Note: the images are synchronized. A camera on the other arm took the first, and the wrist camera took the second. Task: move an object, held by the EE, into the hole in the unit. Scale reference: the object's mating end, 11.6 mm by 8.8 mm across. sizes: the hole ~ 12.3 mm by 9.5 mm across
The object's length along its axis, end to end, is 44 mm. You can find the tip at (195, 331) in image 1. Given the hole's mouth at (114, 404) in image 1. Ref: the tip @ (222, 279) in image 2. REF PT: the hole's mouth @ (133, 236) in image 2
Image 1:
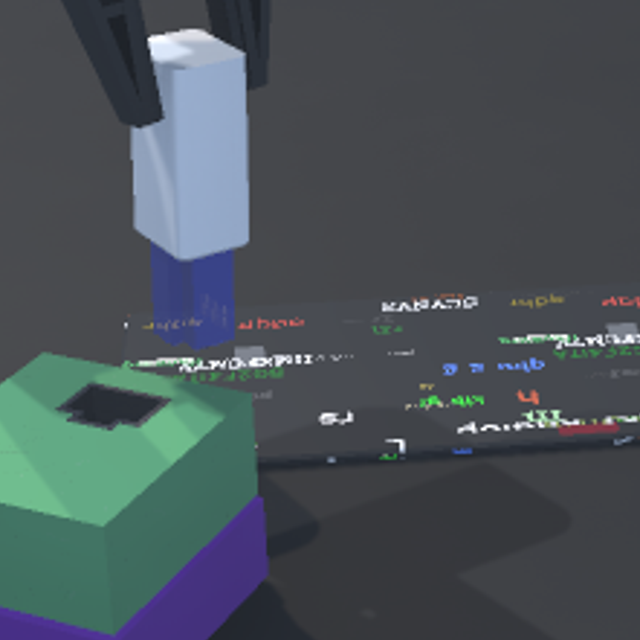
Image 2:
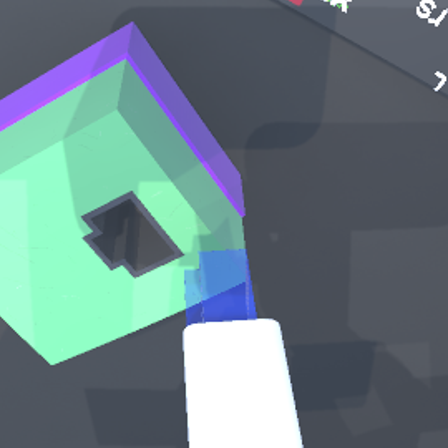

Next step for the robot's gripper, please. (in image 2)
Twist the object 30° counterclockwise, as seen from its rear end. Move the object 13.3 mm left and 1.0 mm closer to the camera. Then slide it straight in.
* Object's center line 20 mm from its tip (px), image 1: (191, 205)
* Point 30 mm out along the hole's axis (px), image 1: (96, 214)
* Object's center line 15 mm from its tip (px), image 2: (231, 356)
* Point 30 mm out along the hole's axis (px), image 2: (120, 387)
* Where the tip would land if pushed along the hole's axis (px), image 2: (220, 243)
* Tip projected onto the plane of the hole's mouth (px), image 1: (199, 382)
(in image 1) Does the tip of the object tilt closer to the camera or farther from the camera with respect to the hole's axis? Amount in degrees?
1° farther
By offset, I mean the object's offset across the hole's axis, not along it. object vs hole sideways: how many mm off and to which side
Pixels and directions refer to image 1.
12.6 mm, right
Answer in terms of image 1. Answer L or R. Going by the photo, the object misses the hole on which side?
R
